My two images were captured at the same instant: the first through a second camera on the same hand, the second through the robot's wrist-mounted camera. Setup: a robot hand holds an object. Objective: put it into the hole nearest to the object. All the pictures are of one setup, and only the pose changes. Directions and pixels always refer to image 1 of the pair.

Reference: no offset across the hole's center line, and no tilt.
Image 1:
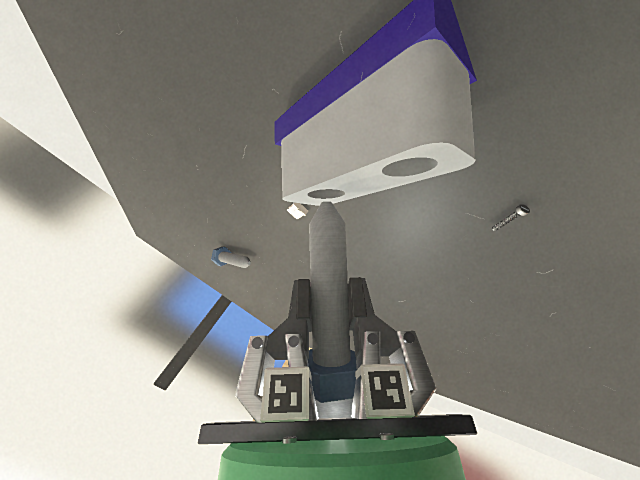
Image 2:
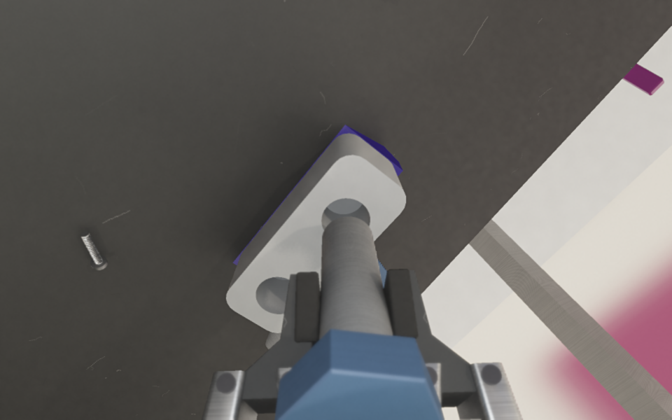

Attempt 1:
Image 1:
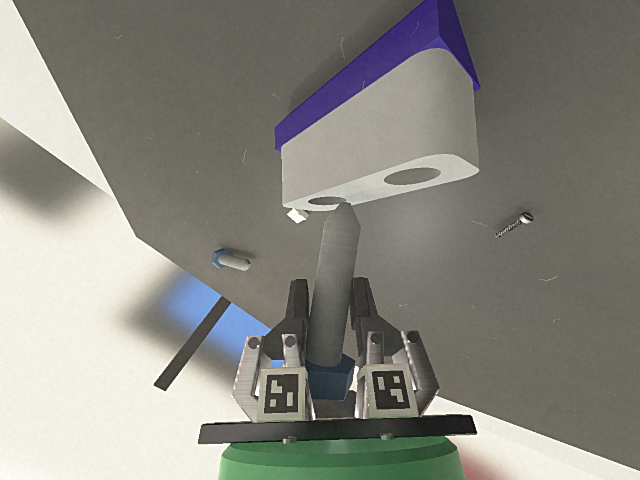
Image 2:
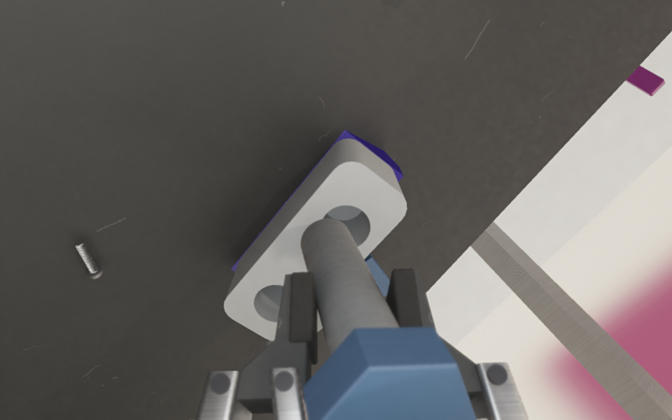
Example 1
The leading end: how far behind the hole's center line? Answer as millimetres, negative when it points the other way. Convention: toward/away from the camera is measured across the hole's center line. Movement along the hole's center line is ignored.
1.7
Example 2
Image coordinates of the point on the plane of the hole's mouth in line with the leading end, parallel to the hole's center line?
(345, 201)

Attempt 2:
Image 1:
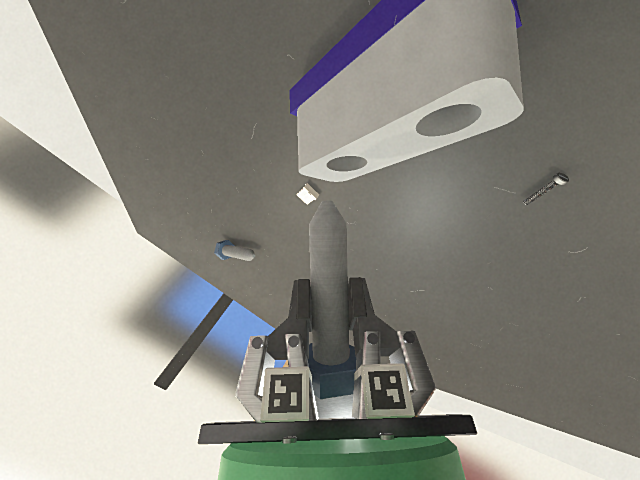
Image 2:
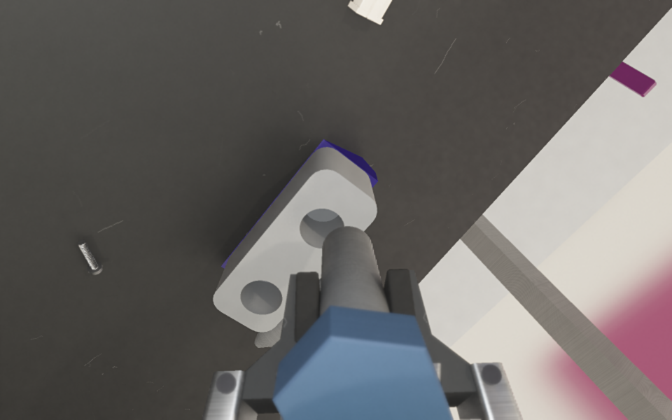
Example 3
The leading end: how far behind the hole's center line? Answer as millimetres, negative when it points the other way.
3.3
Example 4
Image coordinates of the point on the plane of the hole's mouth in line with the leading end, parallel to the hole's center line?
(326, 168)

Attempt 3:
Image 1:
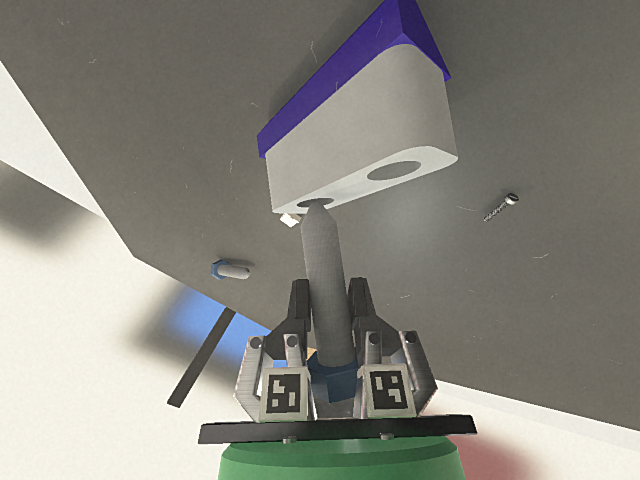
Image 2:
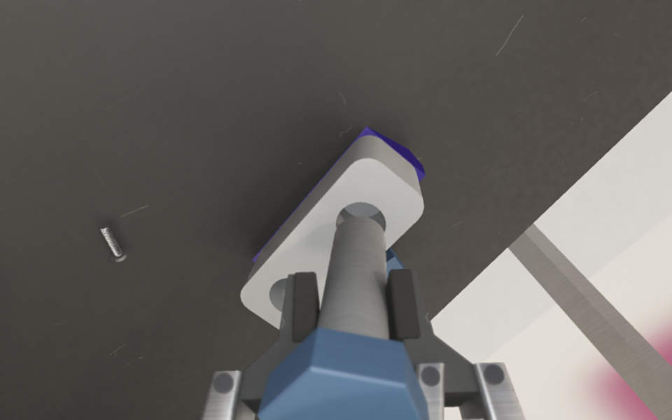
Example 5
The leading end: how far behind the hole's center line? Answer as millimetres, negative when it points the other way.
0.0
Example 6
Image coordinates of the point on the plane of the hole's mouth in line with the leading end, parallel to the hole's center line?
(315, 203)

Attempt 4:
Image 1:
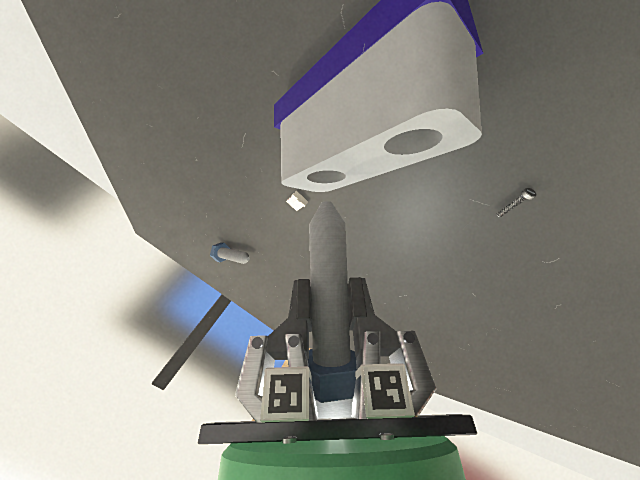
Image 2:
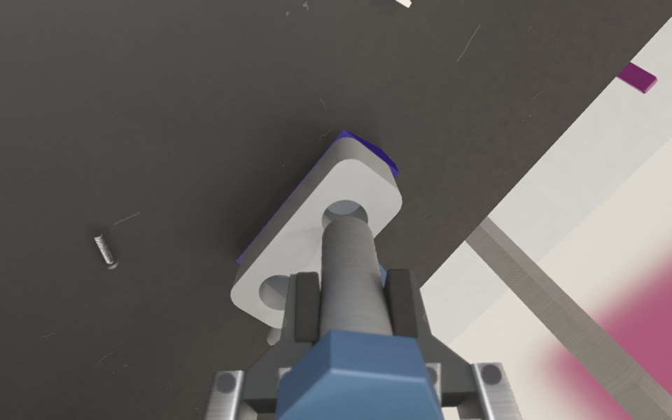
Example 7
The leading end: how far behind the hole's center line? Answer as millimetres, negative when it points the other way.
4.1
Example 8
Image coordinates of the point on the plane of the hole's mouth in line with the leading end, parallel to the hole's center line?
(325, 179)

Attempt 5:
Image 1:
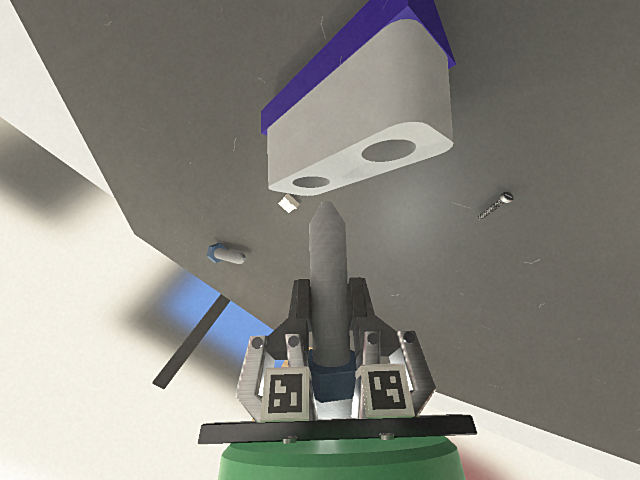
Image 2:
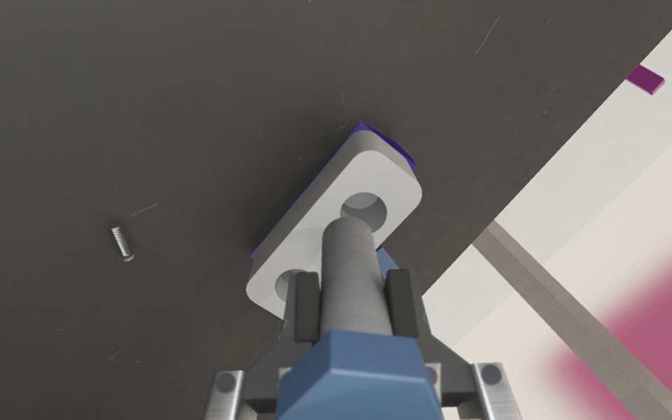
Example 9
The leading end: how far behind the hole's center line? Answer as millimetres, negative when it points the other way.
0.4
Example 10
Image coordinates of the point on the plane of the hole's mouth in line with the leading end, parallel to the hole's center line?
(325, 182)
